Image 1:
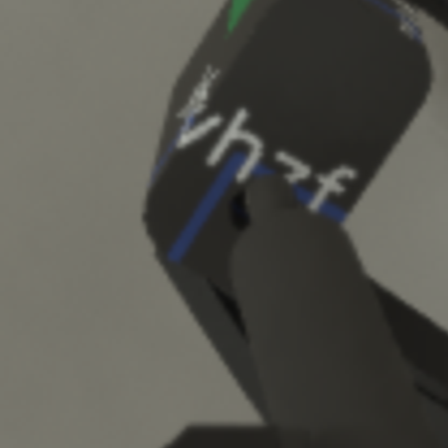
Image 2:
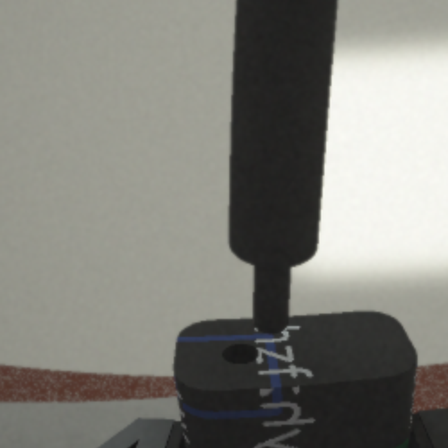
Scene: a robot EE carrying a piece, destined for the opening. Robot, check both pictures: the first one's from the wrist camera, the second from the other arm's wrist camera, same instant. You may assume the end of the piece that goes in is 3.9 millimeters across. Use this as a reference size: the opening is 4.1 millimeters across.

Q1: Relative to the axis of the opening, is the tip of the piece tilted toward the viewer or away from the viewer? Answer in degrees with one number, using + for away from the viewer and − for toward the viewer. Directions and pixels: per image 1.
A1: -2
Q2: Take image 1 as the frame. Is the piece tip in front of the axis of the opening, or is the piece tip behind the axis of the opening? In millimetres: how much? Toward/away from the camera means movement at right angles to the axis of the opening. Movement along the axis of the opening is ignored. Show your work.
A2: Image 1: tip at [269, 194], opening at [253, 212]
Image 2: tip at [270, 322], opening at [240, 353]
Let g be the gap along the axis, d the offset away from image 1's camera, and s the offset to the right in image 1
s ≈ 1.2 mm
In image 1 it looks -1.5 mm out along the axis: 0.43 g + 0.9 d - 0.01 s = -1.5
In image 2 it looks 3.3 mm out along the axis: 0.83 g - 0.25 d - 0.5 s = 3.3
Solving: g = 3.7 mm, d = -3.4 mm
Final answer: in front, 3.4 mm
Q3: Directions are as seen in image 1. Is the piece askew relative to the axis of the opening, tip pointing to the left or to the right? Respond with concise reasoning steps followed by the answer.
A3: Tip at [269, 194]
30 mm back along its center line: [351, 426]
If it were straight, that would be at [262, 409]
The difference has a component of 90.5 px to the right
At about 17.35 px/mm, that's 90.5 / 17.35 = 5.2 mm
Its back end leans asin(5.2 / 30) = 10° that way, so its tip points to the left
Final answer: left
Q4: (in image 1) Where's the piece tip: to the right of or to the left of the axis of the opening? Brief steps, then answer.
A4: Tip at [269, 194], opening at [253, 212]
Gap along the axis ≈ 3.6 mm
Pushed straight in, it lands at [270, 175]
Its miss has a component of 15.0 px to the right
Scale that way ≈ 12.51 px/mm
Offset = 15.0 / 12.51 = 1.2 mm
Final answer: right
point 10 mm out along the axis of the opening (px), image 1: [249, 269]
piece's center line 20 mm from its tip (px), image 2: [277, 158]
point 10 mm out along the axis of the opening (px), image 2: [235, 275]
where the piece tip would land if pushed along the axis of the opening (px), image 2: [271, 349]
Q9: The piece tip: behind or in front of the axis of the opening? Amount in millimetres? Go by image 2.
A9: behind, 0.5 mm
